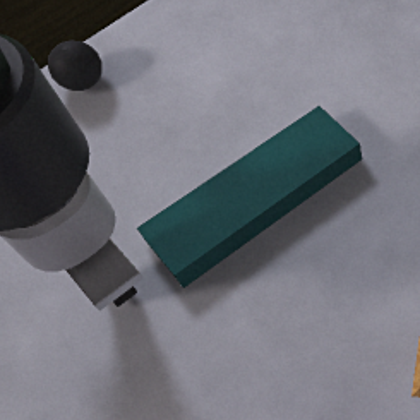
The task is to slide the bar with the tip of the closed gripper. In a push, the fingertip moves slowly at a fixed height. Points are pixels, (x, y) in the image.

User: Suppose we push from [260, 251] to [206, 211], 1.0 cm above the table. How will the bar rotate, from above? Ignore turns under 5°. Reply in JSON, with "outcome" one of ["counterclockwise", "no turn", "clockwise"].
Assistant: {"outcome": "clockwise"}
